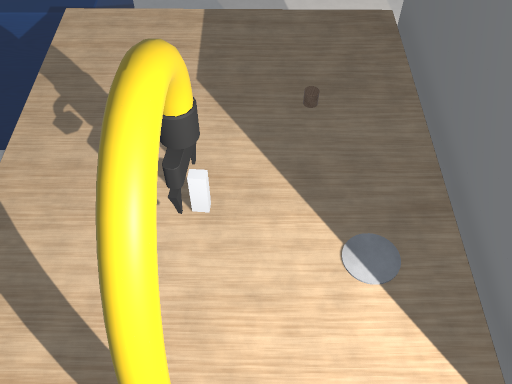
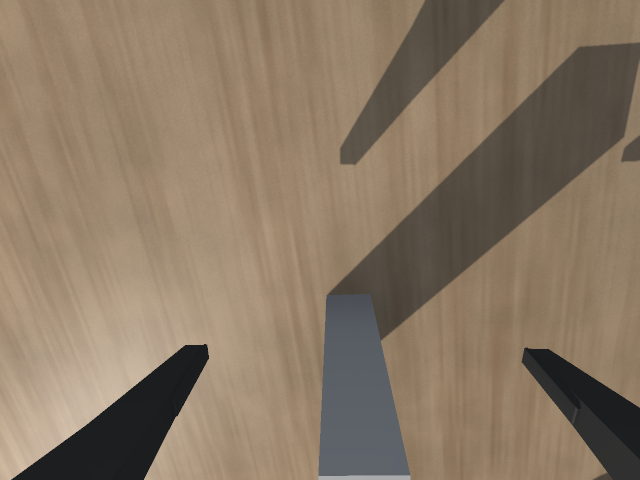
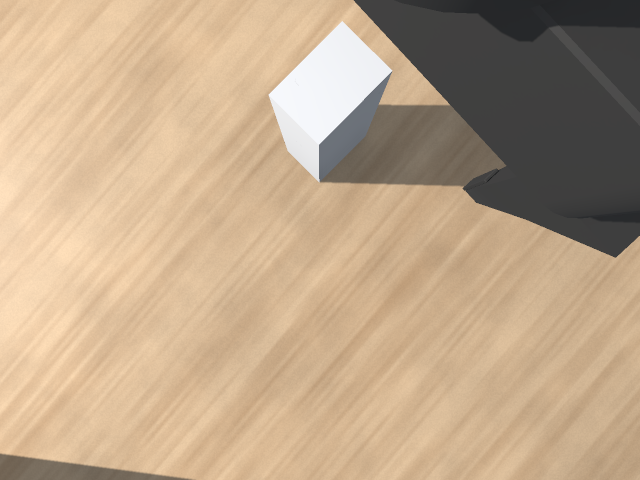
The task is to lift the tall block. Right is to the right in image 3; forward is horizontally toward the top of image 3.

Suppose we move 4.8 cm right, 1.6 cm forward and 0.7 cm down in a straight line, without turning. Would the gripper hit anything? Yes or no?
No
